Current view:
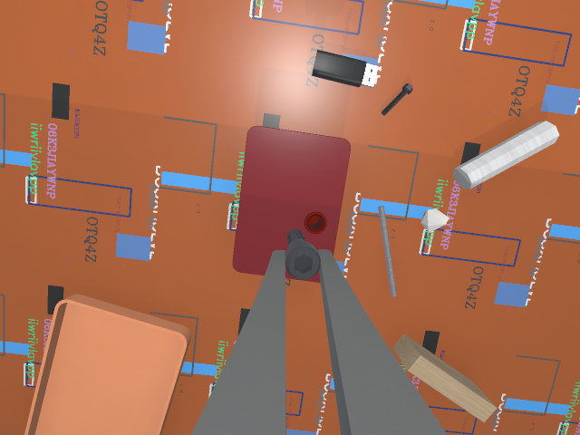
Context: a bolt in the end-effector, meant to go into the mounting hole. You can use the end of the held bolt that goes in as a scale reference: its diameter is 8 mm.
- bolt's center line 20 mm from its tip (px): (298, 248)
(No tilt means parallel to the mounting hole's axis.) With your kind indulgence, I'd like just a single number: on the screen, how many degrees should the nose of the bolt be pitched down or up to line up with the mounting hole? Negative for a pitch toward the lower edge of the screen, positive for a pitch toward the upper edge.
-3°
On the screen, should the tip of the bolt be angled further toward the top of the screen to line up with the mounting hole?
No
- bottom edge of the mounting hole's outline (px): (315, 229)
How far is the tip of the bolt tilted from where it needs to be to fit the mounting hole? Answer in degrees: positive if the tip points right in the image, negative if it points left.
-2°
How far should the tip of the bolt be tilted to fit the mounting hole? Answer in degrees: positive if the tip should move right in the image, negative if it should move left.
+2°
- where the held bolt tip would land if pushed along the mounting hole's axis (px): (292, 222)
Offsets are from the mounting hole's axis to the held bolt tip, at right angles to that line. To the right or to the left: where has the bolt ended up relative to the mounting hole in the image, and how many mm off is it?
To the left, 14.8 mm
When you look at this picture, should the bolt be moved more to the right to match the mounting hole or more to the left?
right
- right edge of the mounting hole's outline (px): (322, 223)
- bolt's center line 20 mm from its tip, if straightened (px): (296, 246)
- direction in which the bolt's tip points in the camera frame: [-0.06, -0.18, 0.98]
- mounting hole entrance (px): (315, 223)
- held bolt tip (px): (295, 236)
